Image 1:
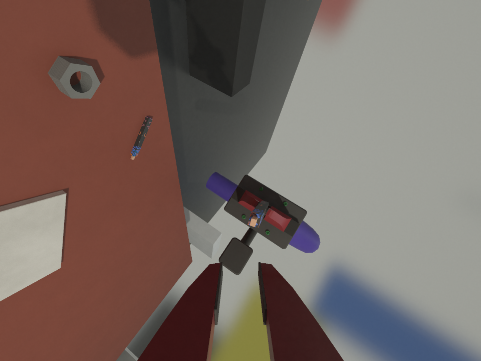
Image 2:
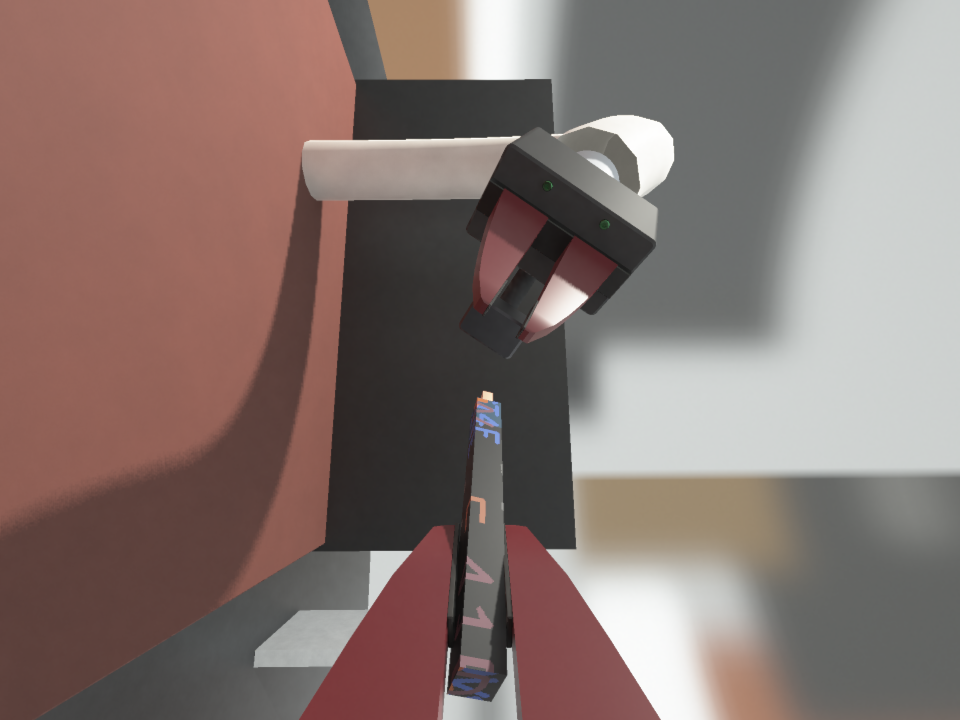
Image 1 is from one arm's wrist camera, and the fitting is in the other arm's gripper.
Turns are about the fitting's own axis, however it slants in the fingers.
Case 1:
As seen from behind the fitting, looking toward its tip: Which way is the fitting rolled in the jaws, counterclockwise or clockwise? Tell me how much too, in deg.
clockwise, 15 degrees
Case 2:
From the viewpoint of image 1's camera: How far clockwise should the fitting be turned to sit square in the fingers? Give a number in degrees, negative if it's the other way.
15
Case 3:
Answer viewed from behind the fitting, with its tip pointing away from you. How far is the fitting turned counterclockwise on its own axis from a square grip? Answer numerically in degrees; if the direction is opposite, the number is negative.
-15
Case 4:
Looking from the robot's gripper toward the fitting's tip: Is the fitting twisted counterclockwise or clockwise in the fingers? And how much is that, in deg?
clockwise, 15 degrees
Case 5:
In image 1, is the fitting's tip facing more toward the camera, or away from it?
toward
